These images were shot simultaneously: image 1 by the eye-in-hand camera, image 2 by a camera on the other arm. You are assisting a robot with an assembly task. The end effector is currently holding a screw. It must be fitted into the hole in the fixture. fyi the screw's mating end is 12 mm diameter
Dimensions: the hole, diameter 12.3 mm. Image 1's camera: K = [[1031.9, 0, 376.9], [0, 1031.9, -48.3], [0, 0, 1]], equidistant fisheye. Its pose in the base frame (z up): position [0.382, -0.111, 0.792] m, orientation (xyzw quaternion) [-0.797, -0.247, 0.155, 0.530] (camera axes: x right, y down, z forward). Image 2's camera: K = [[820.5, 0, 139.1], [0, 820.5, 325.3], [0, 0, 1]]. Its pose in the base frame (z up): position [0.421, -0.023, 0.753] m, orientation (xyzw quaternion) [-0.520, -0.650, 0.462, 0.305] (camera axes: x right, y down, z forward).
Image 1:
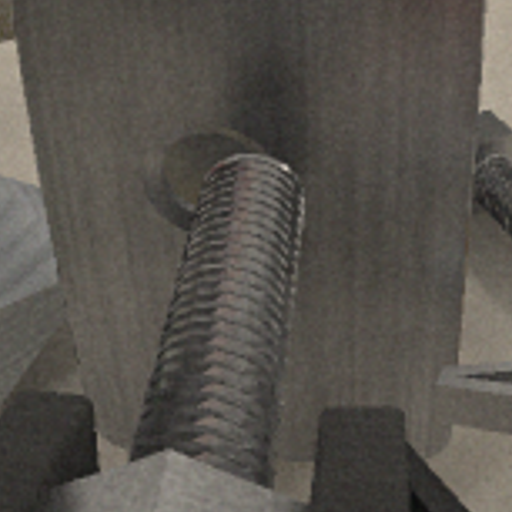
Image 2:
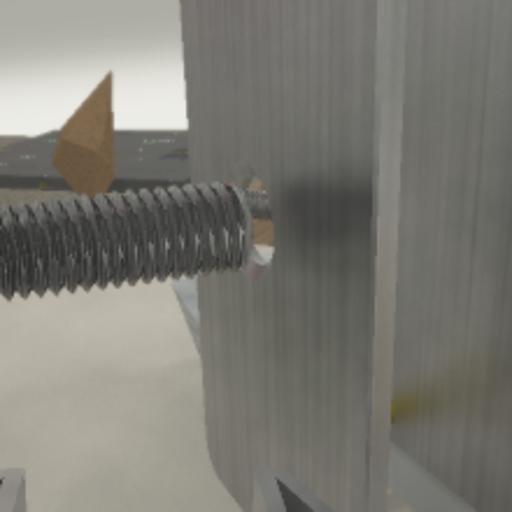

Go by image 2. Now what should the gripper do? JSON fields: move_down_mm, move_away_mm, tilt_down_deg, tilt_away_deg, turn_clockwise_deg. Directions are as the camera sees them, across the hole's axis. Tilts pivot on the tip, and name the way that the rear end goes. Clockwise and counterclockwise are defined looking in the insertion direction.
{"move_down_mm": -0.3, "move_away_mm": 5.8, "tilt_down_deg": 3, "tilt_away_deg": 1, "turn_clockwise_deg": 0}
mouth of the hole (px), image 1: (210, 182)
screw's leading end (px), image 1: (253, 195)
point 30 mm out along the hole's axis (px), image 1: (167, 367)
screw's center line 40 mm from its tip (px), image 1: (202, 461)
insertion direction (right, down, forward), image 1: [0.00, -0.39, 0.92]
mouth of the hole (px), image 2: (246, 222)
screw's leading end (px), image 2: (235, 226)
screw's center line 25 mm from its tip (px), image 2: (43, 248)
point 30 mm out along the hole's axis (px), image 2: (30, 260)
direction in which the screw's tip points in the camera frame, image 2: [0.95, -0.14, 0.27]
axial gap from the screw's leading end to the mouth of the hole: 4 mm
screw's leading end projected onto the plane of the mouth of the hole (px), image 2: (264, 221)
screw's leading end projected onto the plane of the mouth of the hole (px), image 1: (257, 174)
